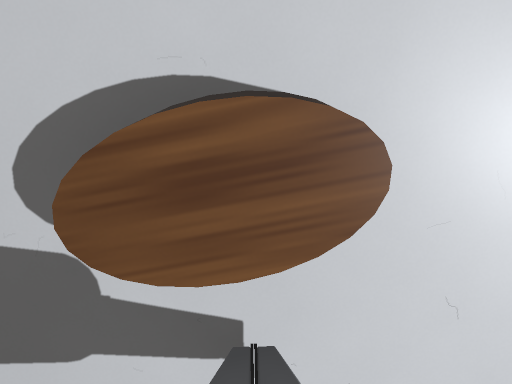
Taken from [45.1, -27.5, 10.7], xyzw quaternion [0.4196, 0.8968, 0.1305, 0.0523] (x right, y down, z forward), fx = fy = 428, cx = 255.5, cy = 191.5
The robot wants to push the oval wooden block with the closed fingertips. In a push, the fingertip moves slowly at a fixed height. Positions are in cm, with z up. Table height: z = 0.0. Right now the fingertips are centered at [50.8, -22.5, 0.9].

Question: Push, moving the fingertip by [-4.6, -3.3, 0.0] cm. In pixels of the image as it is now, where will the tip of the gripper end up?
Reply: [273, 158]

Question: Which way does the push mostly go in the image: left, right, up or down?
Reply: up

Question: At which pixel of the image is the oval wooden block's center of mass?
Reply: [223, 184]

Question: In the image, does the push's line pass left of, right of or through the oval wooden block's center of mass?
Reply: Right of it

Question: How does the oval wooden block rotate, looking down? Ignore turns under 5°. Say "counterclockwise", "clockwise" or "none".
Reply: counterclockwise
